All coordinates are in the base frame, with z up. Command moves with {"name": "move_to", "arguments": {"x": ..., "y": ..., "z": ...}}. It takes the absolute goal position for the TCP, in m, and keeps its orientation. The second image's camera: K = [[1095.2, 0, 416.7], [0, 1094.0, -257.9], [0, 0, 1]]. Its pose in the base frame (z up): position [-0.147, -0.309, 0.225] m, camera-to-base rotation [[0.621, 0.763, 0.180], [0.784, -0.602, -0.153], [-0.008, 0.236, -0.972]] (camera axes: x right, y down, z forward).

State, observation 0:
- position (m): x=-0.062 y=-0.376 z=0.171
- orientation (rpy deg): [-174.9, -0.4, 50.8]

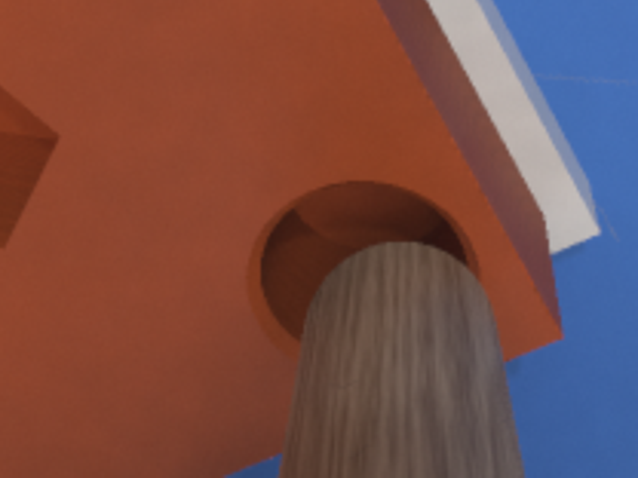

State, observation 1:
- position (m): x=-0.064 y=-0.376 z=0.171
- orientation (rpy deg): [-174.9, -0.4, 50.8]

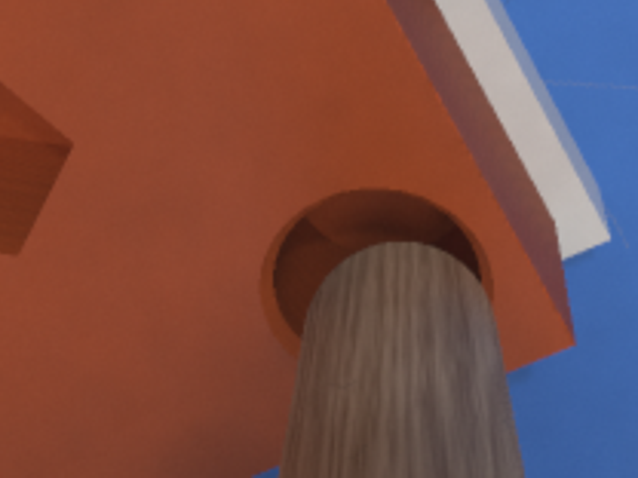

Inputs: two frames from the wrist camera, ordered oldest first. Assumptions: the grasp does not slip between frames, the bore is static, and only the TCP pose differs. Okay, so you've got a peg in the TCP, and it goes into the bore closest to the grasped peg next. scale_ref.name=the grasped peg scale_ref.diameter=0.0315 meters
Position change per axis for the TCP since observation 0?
x=-0.002 y=0.000 z=0.000
